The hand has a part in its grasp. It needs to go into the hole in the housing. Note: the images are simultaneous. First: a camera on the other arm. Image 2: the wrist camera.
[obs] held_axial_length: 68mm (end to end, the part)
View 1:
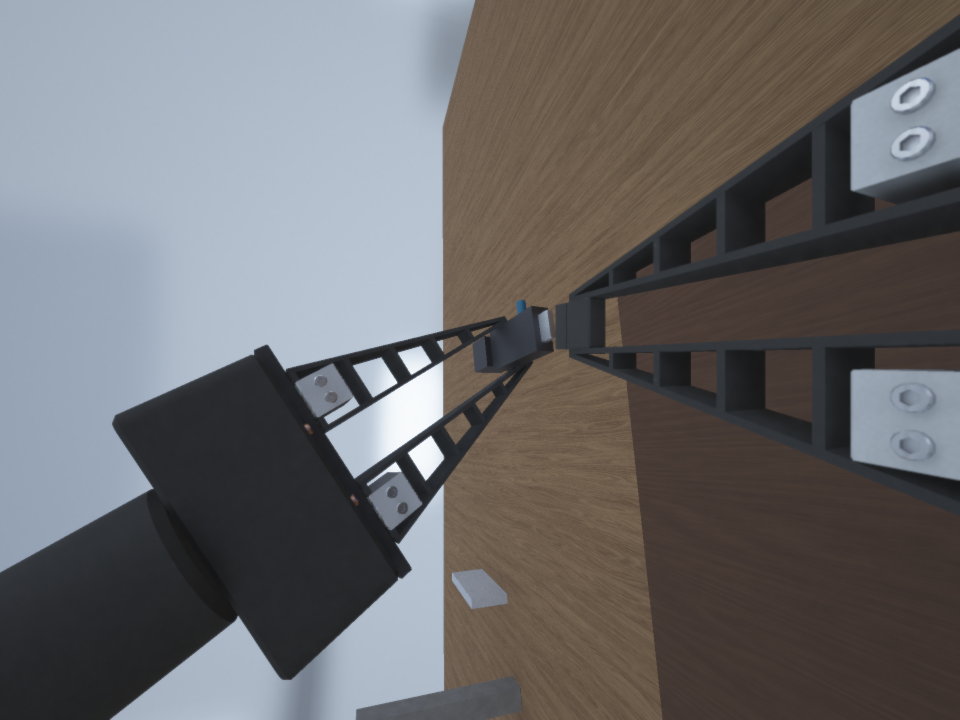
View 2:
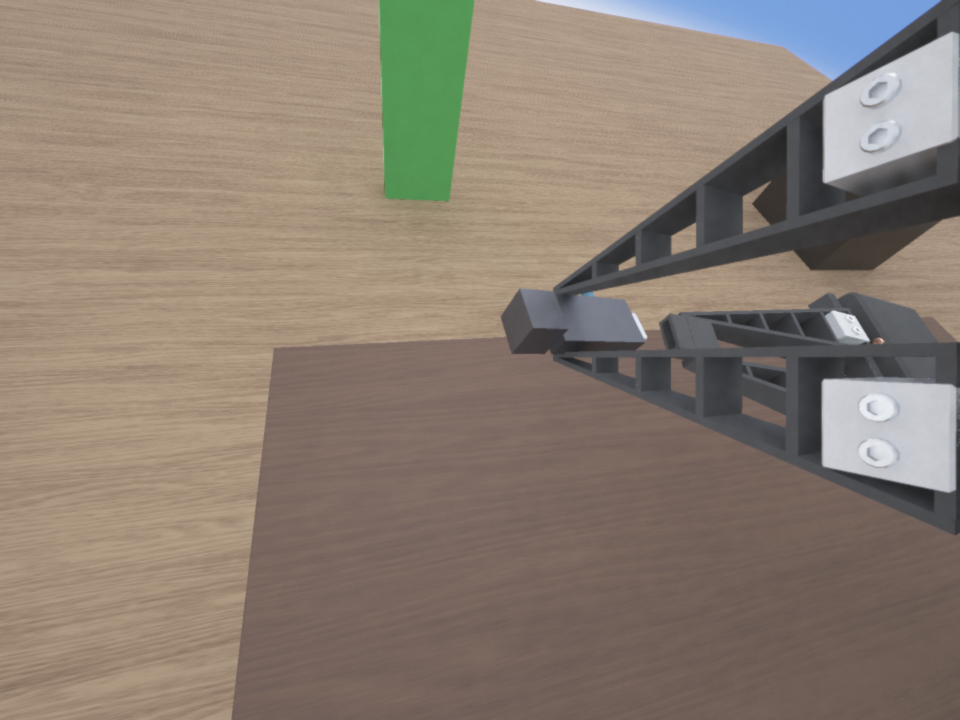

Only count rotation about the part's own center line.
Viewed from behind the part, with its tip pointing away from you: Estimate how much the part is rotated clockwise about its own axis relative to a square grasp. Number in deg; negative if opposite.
-31
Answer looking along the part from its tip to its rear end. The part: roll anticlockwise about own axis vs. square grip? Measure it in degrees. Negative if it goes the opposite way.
-31
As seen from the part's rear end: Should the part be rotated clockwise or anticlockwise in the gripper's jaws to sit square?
clockwise
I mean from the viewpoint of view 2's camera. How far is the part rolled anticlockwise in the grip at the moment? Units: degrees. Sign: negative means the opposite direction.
31
